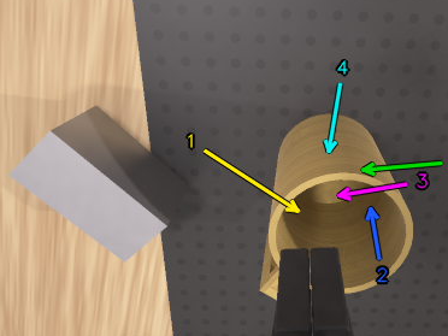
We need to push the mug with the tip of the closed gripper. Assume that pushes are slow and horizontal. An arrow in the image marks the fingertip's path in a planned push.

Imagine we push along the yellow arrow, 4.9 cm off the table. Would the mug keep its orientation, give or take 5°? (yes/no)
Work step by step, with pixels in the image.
The push goes from (205, 151) to (297, 210).
In the image, it goes mostly right.
The center of mass is at (326, 194). Projected to the push's height, it's at (327, 205).
The push's line passes below the center of mass.
Pushing right, below the center of mass, turns it counterclockwise.
Answer: no
